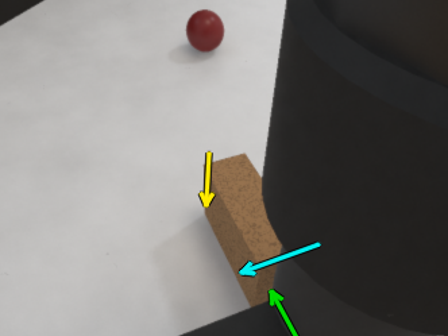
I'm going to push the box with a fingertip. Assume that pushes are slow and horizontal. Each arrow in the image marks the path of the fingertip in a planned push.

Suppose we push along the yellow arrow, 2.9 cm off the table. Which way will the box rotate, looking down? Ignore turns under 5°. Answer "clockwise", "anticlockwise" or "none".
anticlockwise
